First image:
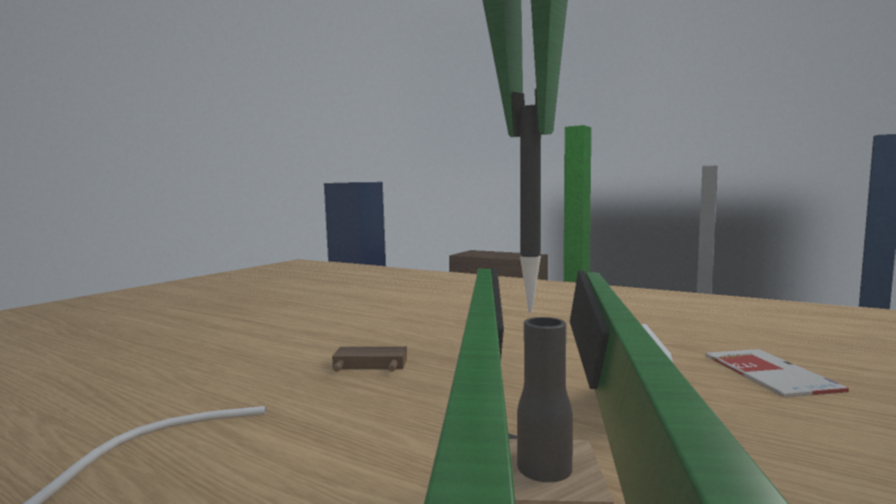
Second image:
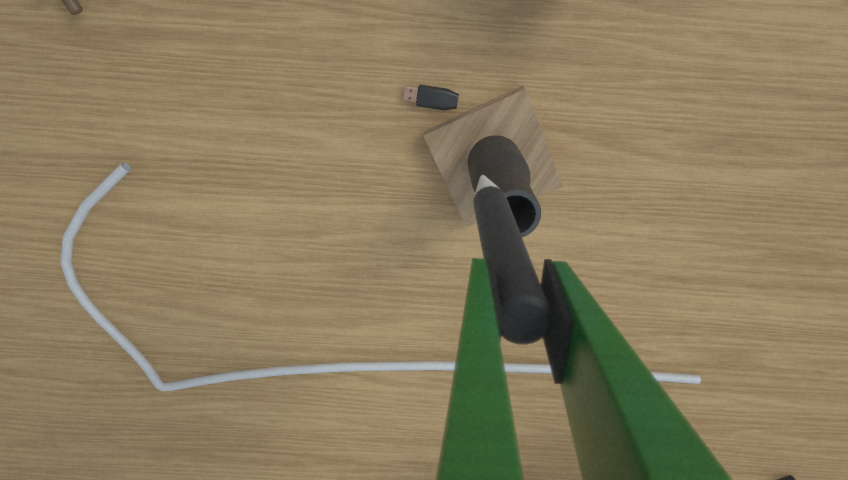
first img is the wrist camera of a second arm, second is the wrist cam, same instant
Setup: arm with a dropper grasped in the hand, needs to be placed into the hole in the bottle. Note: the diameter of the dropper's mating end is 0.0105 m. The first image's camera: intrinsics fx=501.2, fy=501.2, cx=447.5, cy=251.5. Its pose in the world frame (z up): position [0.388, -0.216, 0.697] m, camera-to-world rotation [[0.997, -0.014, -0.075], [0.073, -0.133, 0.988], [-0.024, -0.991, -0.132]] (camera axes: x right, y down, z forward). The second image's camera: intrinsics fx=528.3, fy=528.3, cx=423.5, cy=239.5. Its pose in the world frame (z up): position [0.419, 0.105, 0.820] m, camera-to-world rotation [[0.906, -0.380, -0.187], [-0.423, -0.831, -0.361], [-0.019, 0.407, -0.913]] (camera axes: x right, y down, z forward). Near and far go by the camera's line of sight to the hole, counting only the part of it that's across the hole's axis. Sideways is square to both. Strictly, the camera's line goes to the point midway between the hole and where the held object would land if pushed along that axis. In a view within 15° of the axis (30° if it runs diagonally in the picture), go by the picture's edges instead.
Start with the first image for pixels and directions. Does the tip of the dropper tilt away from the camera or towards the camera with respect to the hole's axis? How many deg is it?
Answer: 3 degrees towards
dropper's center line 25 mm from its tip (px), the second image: (488, 197)
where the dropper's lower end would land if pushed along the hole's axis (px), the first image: (530, 312)
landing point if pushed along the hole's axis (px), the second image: (482, 177)
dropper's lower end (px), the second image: (482, 177)
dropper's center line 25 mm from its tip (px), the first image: (530, 264)
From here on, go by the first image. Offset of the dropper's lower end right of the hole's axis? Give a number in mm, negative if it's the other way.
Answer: -7.3
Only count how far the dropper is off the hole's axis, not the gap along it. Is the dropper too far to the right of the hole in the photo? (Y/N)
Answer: N
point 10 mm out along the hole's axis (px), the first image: (544, 301)
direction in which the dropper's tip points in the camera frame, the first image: [0.01, 1.00, 0.09]
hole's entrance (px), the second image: (514, 215)
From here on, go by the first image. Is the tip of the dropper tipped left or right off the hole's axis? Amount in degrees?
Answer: 0 degrees
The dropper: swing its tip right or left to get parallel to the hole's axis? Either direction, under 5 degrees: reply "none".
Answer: none
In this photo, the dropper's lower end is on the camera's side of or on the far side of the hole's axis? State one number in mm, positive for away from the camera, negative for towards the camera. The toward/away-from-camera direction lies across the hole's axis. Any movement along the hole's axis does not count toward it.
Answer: 18.3
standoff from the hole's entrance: 0.2 mm
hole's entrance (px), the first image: (544, 322)
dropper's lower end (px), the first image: (530, 311)
